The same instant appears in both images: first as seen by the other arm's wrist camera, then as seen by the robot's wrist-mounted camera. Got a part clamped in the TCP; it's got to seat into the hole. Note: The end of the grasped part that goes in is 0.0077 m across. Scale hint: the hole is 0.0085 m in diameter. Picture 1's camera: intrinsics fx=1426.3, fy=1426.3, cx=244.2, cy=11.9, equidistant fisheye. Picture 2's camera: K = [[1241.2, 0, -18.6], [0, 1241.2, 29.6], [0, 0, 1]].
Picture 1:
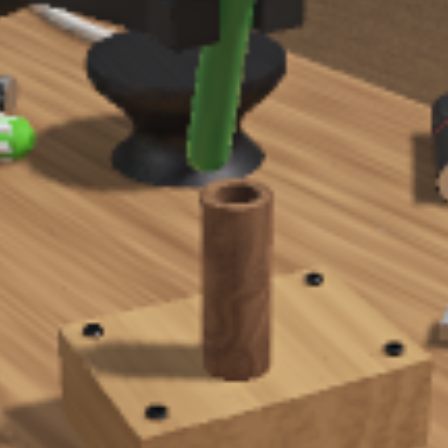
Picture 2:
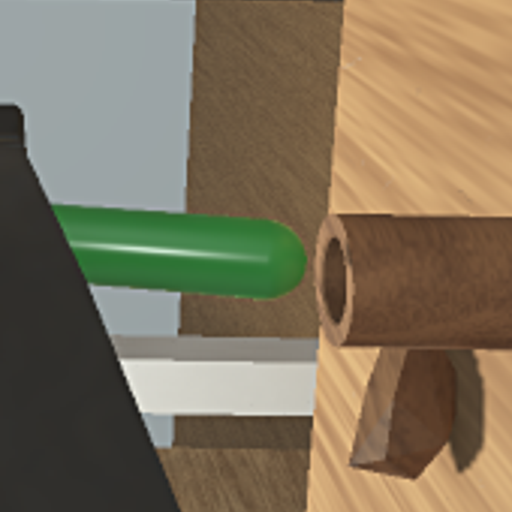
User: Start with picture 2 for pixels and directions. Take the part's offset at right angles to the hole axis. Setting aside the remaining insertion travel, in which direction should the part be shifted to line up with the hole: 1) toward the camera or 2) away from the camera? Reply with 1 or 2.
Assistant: 2

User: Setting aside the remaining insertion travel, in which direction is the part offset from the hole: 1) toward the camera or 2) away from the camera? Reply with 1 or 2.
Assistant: 1

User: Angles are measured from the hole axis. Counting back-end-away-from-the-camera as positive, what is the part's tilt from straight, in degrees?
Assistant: 11.3 degrees

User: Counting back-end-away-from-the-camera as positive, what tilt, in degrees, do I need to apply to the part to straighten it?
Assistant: -11.3 degrees

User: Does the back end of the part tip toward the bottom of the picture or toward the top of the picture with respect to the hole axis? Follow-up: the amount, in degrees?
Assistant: Up, 3.5 degrees

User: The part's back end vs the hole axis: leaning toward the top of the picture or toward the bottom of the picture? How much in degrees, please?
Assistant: Up, 3.5 degrees
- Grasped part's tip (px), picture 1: (205, 169)
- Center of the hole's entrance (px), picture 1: (236, 193)
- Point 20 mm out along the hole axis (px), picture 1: (236, 88)
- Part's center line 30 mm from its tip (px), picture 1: (228, 19)
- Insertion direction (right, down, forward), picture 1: [0.00, 0.95, 0.30]
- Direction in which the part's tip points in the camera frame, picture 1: [-0.14, 0.89, 0.44]
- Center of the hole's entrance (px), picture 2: (333, 279)
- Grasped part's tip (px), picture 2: (305, 262)
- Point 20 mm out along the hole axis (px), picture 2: (131, 275)
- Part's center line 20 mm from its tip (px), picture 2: (96, 245)
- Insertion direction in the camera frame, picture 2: [1.00, 0.02, 0.01]
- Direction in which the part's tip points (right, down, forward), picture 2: [0.98, 0.04, -0.20]
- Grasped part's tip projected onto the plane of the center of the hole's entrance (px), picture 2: (349, 263)
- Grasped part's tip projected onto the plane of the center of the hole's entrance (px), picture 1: (205, 190)

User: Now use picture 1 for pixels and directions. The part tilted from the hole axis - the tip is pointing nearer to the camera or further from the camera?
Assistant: Further

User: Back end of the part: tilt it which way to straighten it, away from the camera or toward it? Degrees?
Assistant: Away from the camera, 8.9°

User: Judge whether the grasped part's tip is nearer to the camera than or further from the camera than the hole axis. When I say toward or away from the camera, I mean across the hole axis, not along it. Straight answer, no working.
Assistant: Further
